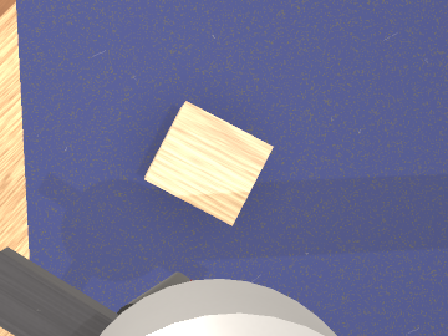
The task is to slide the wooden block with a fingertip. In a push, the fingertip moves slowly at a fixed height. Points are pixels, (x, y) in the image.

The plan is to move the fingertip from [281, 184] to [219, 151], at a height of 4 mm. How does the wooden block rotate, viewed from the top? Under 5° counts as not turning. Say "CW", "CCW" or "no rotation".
CCW
